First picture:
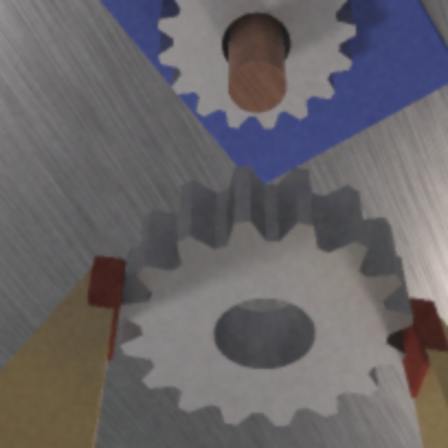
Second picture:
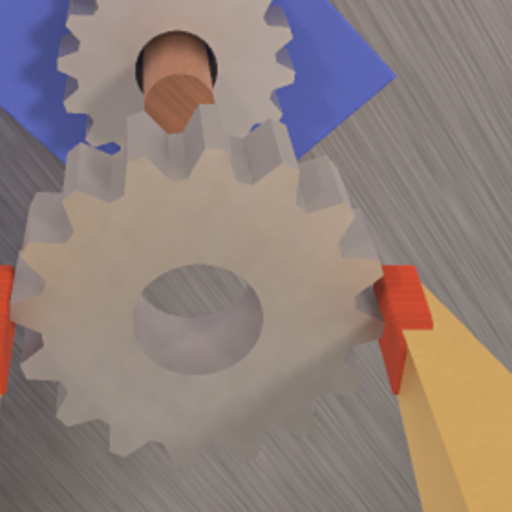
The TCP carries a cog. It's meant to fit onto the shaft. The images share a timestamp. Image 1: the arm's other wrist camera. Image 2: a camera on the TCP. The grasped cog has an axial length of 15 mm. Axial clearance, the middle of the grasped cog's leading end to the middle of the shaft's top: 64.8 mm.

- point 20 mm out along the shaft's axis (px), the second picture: (183, 149)
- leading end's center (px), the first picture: (263, 277)
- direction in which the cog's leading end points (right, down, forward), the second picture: [0.00, -0.50, 0.87]
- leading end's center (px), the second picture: (192, 266)
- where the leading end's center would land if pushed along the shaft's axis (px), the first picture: (257, 92)
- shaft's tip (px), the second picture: (179, 107)
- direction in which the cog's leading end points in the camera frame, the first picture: [0.02, -0.68, 0.73]
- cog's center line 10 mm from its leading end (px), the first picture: (263, 315)
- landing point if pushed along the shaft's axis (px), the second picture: (177, 101)
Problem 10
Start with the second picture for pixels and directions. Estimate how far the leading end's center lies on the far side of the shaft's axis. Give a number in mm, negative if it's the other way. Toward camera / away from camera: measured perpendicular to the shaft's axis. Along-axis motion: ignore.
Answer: -1.3
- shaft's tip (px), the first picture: (257, 87)
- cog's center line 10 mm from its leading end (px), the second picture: (195, 302)
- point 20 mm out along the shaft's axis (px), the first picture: (258, 135)
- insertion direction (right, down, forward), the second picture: [0.00, -0.50, 0.87]
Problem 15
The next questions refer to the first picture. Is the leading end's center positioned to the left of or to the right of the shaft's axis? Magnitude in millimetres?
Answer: right, 0.1 mm
